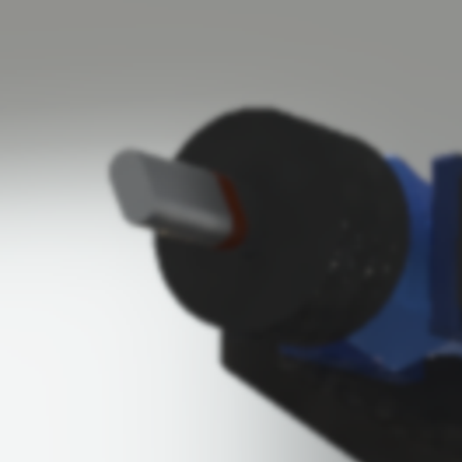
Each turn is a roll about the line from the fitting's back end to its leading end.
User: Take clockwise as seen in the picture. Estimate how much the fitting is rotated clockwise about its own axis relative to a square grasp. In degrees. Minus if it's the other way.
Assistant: -21

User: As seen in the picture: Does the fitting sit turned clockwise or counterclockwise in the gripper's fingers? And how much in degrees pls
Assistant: 21 degrees counterclockwise

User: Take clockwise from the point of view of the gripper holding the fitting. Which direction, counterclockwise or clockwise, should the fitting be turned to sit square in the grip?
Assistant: Counterclockwise

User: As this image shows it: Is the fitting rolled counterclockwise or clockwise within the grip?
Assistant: Counterclockwise
